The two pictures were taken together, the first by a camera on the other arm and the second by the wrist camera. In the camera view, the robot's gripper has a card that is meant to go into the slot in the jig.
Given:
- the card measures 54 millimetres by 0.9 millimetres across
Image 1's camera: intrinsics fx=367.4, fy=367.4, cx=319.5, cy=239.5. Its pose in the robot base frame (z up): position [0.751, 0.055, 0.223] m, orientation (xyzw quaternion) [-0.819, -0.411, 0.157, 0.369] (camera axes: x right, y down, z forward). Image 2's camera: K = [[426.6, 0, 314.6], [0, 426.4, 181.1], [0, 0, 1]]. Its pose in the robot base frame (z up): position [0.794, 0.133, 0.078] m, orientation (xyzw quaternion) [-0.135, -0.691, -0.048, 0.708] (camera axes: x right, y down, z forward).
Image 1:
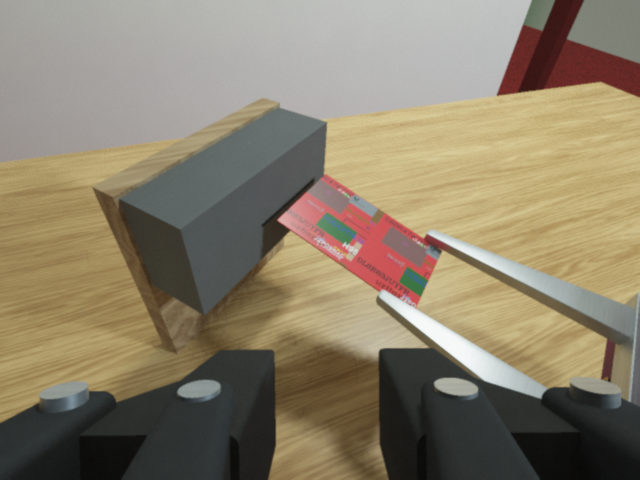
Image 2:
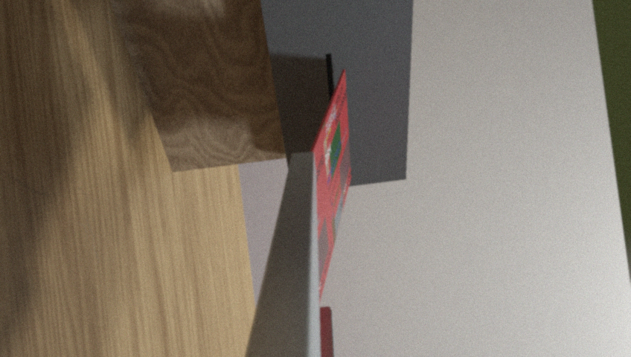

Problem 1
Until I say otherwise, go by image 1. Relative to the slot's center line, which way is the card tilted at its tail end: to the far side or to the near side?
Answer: far side
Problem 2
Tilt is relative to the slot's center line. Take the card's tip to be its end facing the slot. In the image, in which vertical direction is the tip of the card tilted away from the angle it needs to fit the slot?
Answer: Up
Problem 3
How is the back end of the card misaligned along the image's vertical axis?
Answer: Tilted down
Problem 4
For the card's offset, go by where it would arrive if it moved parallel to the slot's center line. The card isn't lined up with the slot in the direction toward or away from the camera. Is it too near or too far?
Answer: Too near
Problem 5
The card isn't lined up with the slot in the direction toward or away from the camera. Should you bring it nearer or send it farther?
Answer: Farther
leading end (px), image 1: (303, 195)
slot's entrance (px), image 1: (289, 201)
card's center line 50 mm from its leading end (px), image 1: (374, 243)
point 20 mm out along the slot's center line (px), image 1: (318, 213)
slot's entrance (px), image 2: (333, 114)
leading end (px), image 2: (347, 127)
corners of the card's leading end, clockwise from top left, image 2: (343, 72), (345, 72), (351, 174), (349, 174)
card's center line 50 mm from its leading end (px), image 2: (324, 203)
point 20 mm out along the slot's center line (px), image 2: (338, 137)
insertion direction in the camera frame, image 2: [-0.08, -0.59, 0.80]
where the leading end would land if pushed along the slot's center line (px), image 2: (345, 120)
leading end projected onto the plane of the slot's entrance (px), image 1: (292, 191)
